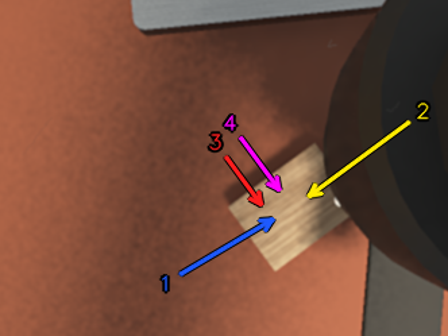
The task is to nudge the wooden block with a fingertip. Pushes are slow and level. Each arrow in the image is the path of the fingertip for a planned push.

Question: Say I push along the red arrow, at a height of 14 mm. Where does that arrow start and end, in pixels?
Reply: From [226, 157] to [260, 204]

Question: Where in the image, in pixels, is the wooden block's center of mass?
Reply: [293, 206]

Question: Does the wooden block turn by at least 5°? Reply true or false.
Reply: true
